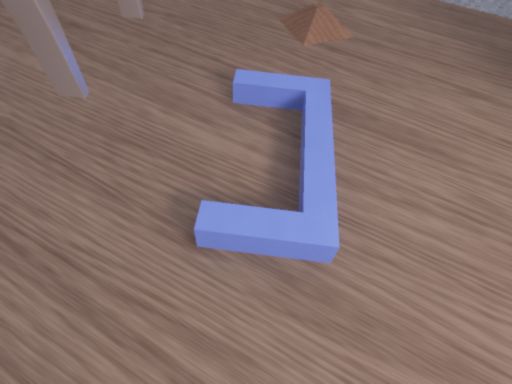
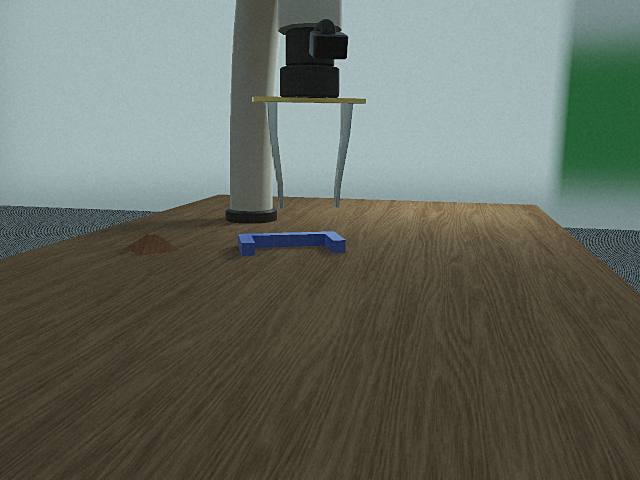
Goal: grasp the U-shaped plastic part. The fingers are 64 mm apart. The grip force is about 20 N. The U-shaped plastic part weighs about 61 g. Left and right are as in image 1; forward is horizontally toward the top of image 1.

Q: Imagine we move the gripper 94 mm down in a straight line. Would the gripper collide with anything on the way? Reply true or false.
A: true
